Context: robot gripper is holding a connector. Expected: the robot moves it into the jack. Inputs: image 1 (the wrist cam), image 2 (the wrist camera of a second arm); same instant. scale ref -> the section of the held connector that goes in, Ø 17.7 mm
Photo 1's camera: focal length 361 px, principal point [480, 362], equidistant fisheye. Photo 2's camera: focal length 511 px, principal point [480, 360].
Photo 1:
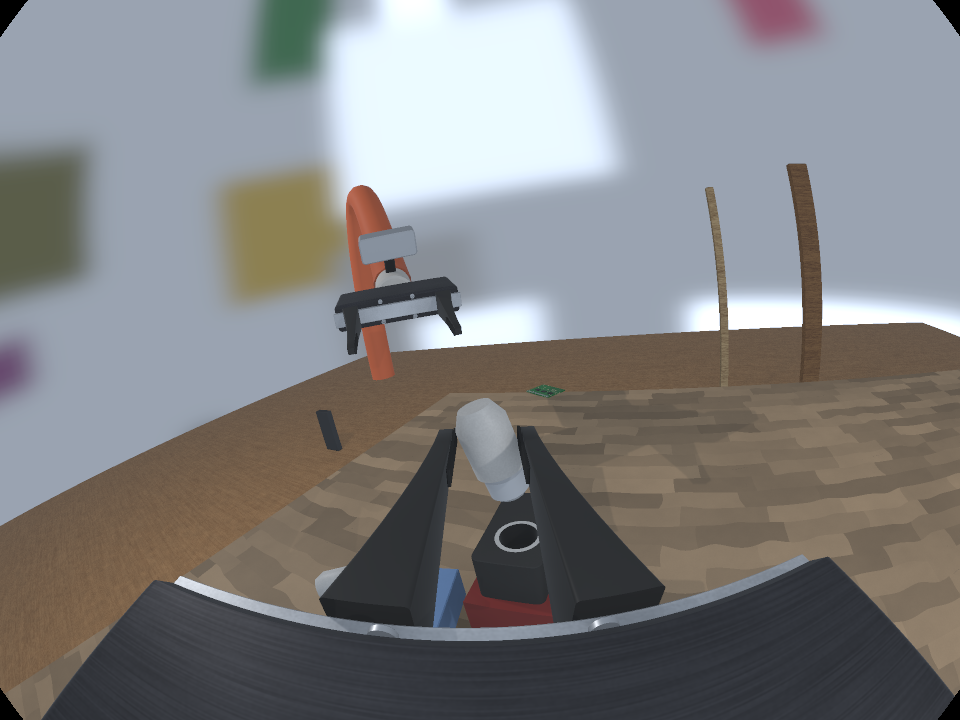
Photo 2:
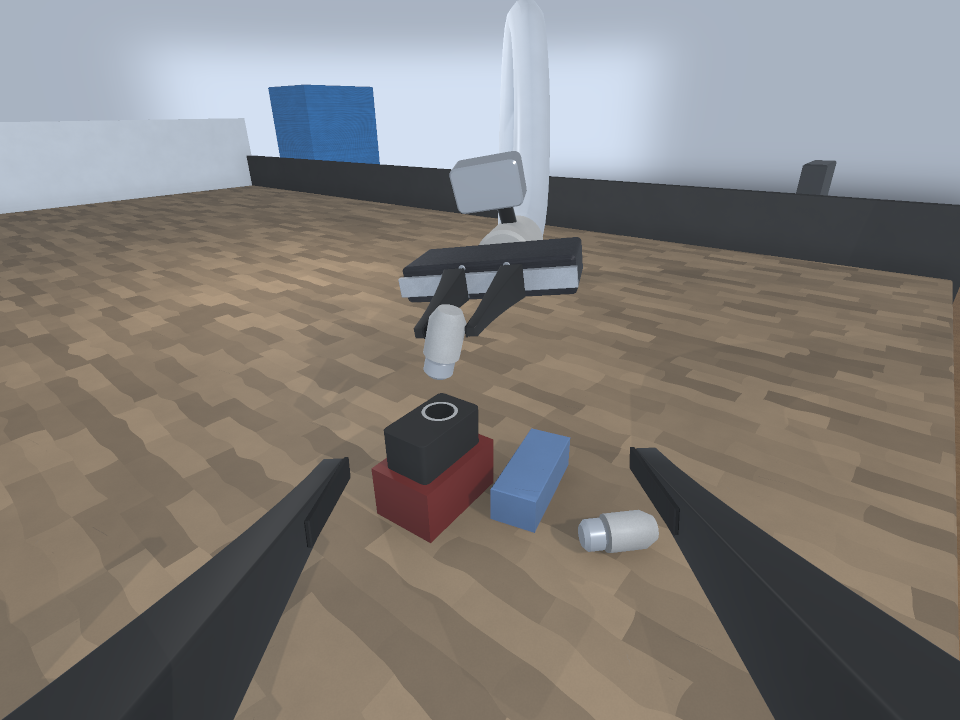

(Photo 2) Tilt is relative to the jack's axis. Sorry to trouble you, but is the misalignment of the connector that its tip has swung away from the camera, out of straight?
Yes
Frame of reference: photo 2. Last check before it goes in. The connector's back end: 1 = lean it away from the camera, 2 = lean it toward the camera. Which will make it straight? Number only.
1
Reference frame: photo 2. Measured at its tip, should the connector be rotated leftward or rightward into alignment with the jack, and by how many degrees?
Rightward, 12.1°
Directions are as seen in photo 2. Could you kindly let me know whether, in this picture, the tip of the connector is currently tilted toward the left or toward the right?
The tip is tilted toward the left.
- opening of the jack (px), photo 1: [518, 535]
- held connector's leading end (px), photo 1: [512, 492]
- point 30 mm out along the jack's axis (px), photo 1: [510, 484]
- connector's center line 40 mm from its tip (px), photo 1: [476, 413]
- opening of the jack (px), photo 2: [439, 411]
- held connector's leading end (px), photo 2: [437, 374]
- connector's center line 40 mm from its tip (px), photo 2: [449, 314]
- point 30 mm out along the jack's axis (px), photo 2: [437, 368]
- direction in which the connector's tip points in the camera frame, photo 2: [-0.20, 0.86, 0.47]
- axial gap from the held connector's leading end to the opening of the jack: 26 mm
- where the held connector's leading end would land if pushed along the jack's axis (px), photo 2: [439, 411]
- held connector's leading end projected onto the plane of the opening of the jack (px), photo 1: [518, 536]
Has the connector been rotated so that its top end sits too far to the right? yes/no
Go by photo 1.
no
